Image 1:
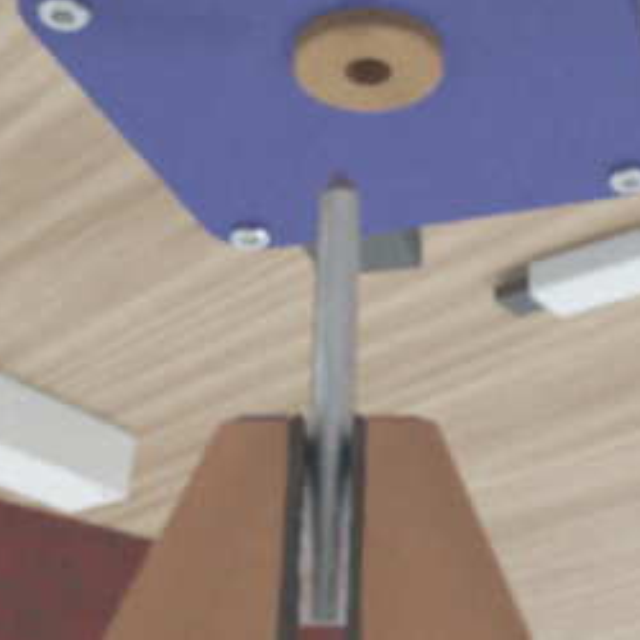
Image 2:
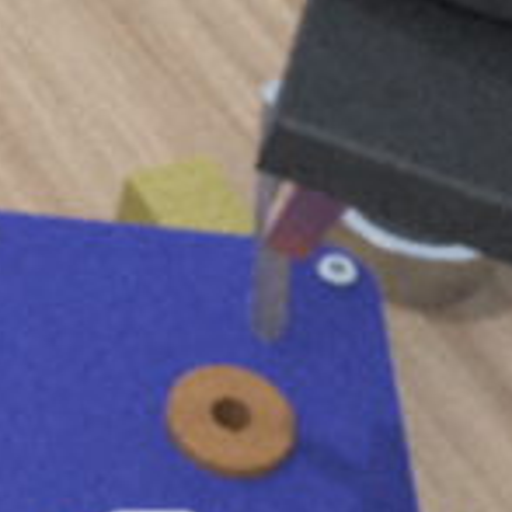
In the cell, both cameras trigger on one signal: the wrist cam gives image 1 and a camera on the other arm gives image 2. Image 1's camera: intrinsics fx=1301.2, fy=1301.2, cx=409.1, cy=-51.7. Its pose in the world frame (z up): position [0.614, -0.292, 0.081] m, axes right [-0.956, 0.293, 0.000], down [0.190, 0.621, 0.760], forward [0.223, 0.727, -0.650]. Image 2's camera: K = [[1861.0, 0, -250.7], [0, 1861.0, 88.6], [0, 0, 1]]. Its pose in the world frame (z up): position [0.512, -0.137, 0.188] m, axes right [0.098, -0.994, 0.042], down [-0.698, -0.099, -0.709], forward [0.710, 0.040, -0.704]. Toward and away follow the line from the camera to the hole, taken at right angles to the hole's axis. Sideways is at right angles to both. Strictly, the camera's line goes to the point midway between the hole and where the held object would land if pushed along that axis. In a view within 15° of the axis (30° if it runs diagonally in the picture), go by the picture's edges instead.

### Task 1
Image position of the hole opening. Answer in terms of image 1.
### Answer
[368, 72]

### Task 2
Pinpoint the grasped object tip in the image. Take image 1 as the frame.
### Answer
[340, 172]

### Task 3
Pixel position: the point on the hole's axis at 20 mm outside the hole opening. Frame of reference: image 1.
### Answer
[363, 250]

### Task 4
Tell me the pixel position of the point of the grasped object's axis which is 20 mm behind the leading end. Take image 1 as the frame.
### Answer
[332, 389]

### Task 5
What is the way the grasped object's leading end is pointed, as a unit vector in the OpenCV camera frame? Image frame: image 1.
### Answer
[0.01, -0.87, 0.49]

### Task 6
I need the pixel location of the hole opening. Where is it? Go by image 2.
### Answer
[231, 414]

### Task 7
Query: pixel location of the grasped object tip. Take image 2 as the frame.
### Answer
[265, 340]

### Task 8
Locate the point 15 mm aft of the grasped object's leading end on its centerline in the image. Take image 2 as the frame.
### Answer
[271, 250]

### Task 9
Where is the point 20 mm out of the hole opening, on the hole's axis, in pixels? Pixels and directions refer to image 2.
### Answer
[271, 310]

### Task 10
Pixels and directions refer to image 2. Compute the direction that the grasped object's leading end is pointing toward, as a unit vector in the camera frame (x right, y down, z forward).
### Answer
[0.13, 0.76, 0.64]

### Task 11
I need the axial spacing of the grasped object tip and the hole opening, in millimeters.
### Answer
12.1

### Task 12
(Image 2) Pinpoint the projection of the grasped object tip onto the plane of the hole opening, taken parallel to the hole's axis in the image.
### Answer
[241, 401]

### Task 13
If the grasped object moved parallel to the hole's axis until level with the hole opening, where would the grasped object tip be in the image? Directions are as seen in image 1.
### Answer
[345, 68]

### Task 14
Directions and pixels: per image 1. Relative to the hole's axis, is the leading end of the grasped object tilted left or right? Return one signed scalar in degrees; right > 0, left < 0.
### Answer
0

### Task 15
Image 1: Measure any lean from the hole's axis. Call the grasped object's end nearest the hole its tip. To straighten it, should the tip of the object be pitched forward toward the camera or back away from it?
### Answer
The tip should be pitched back away from the camera.

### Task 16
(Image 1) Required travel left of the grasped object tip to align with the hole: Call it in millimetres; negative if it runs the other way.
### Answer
-2.3

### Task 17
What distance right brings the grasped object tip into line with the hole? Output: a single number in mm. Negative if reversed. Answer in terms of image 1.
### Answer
2.3
